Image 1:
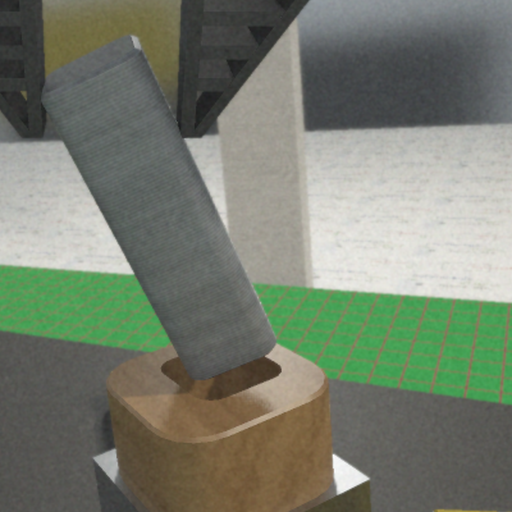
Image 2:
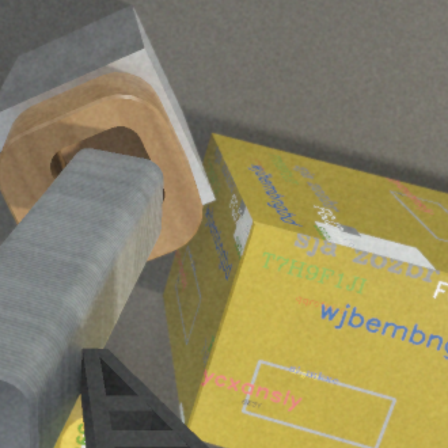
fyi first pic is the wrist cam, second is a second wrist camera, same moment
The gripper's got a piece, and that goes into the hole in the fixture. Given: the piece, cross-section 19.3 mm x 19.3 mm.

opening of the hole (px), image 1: x=219, y=368
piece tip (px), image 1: x=228, y=343
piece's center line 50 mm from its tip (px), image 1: x=126, y=139
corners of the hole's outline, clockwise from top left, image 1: x=152, y=365, x=231, y=337, x=291, y=371, x=205, y=405
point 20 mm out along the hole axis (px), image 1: x=210, y=280
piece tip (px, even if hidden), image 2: x=118, y=192
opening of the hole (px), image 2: x=107, y=180
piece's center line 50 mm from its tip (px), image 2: x=19, y=346
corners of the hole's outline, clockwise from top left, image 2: x=42, y=156, x=131, y=119, x=172, y=205, x=83, y=239
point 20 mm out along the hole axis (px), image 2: x=107, y=218
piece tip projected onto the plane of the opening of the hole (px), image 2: x=117, y=182
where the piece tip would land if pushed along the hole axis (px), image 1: x=230, y=367

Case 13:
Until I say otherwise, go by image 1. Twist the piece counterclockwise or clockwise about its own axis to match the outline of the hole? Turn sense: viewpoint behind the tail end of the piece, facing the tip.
counterclockwise

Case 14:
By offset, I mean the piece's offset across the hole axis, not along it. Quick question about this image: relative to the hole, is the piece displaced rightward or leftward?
It's displaced rightward.

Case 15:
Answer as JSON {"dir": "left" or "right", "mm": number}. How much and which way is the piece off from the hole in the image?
{"dir": "right", "mm": 2.3}

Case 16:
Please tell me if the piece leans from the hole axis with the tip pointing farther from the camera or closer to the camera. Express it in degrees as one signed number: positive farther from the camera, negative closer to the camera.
10.4

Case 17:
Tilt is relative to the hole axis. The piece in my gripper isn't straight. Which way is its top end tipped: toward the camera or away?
Toward the camera.

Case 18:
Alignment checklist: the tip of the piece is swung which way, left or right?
right

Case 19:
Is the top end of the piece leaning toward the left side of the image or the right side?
Left side

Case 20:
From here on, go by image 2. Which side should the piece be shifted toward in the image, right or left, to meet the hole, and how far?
Left, 2.3 mm

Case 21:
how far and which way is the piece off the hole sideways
2.3 mm right

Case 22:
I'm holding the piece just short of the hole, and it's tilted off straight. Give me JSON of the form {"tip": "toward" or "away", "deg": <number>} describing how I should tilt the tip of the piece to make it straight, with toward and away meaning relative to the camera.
{"tip": "away", "deg": 7.3}

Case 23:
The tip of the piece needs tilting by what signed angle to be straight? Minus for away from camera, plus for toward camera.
-7.3°
